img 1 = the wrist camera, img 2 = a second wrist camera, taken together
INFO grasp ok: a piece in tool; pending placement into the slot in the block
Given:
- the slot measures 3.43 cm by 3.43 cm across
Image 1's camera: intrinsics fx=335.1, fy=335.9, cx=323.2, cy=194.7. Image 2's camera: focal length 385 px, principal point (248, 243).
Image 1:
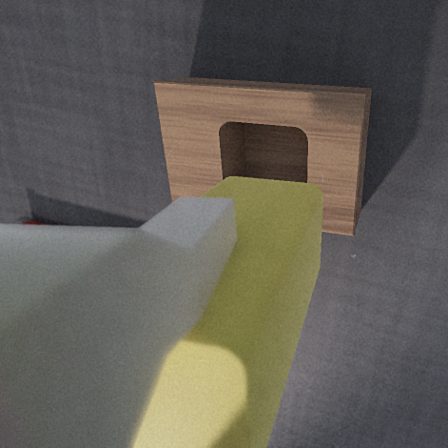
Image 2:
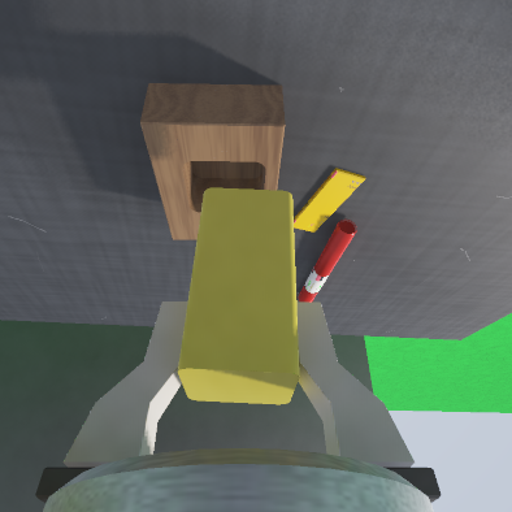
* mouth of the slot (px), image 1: (263, 169)
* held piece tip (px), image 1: (272, 227)
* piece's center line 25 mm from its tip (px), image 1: (242, 271)
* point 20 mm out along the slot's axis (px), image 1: (239, 188)
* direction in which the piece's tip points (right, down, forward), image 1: [0.15, -0.34, 0.93]
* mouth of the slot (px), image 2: (225, 189)
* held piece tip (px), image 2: (247, 218)
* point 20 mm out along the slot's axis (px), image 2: (223, 226)
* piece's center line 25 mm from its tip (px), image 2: (244, 274)
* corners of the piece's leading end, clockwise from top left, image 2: (202, 187), (293, 190), (285, 244), (208, 241)
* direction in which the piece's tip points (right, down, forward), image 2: [0.04, -0.81, 0.59]
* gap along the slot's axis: 24.7 mm
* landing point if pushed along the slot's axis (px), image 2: (247, 169)
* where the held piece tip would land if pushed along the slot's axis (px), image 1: (295, 197)

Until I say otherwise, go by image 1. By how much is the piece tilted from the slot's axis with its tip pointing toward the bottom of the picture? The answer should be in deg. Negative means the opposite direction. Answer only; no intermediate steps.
2

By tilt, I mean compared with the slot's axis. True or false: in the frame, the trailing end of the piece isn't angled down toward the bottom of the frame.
True

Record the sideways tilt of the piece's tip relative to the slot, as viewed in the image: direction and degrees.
Left, 4°

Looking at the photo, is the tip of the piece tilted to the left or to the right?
To the left.

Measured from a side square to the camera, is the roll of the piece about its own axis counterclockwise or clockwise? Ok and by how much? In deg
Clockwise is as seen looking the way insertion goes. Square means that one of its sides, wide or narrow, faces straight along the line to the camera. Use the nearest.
31 deg counterclockwise

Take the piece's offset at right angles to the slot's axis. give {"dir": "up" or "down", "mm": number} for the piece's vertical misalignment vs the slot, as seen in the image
{"dir": "down", "mm": 10.1}

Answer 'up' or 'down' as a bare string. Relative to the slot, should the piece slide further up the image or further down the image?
up

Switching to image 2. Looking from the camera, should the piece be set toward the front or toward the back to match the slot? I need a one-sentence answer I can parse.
It should be set toward the back.

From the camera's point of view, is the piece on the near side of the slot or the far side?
The near side.

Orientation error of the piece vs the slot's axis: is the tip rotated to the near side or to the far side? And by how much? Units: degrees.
4 deg to the far side

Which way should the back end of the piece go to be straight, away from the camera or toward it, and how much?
Away from the camera, 4 degrees.
